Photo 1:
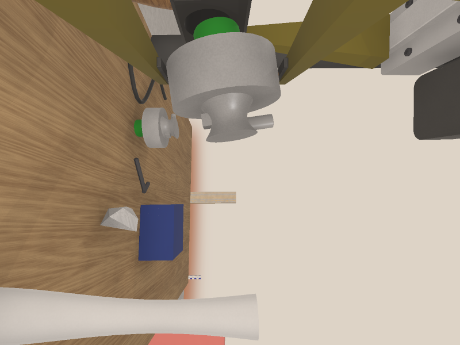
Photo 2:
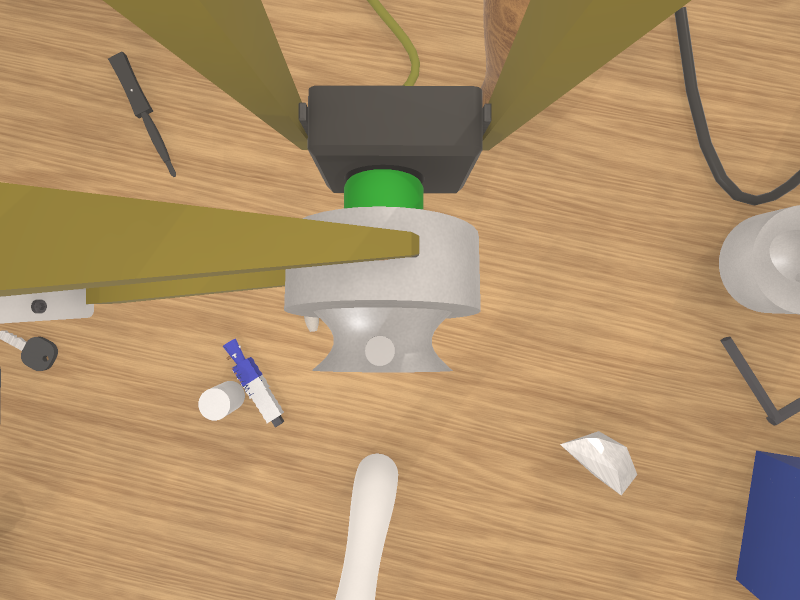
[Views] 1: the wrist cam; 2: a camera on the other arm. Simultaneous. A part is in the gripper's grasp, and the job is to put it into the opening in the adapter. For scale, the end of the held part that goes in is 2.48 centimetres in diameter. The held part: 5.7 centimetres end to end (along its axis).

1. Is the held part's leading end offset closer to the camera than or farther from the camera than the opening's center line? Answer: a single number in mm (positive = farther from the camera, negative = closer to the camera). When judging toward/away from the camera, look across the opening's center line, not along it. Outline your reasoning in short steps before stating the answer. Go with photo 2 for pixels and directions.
Photo 2: tip at [383, 186], opening at [384, 179]
Photo 1: tip at [216, 31], opening at [208, 25]
Let g be the gap along the axis, d the offset away from photo 2's camera, and s the offset to the right in photo 2
s ≈ -0.2 mm
In photo 2 it looks 2.0 mm out along the axis: 0.95 g + 0.32 d = 2.0
In photo 1 it looks 3.9 mm across the axis (right is positive): -1.0 d + 0.01 s = 3.9
Solving: g = 3.4 mm, d = -3.9 mm
So: -3.9

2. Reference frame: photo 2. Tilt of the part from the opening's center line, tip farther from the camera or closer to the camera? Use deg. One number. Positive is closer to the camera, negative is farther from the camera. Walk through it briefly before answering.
If it were straight, the part would be seen about 72° from end-on
It's seen about 67° from end-on
Its rear end leans 72 - 67 = 5° closer to the camera, so its tip points farther from the camera
So: -5
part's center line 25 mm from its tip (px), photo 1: [222, 77]
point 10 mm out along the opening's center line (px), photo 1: [209, 44]
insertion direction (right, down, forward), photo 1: [-0.05, -1.00, -0.02]
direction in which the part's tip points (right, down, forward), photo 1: [-0.15, -0.99, -0.02]
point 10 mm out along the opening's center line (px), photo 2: [384, 210]
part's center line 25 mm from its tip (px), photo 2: [383, 264]
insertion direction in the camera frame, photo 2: [0.00, -1.00, 0.04]
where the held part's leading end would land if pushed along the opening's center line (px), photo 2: [384, 175]
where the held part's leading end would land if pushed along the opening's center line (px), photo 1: [215, 24]
